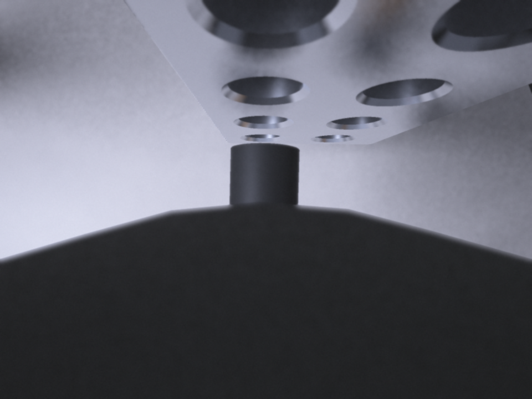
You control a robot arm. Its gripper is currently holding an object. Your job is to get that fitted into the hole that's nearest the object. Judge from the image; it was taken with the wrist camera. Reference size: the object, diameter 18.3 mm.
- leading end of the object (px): x=265, y=148
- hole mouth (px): x=265, y=92
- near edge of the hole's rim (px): x=265, y=79
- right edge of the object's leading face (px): x=299, y=149
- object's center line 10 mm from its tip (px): x=264, y=185
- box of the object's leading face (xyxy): [230, 142, 299, 153]
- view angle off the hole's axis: 72°
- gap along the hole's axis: 13.6 mm
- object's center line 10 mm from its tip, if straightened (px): x=265, y=185
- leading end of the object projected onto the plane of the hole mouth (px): x=265, y=96
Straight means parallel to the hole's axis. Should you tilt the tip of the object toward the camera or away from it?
toward
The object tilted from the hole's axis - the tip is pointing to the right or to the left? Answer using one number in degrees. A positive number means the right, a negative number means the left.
1
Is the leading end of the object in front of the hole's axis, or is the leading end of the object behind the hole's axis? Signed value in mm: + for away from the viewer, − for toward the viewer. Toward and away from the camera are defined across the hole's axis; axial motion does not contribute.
2.8
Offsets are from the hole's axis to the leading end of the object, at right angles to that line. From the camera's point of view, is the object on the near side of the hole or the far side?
The far side.
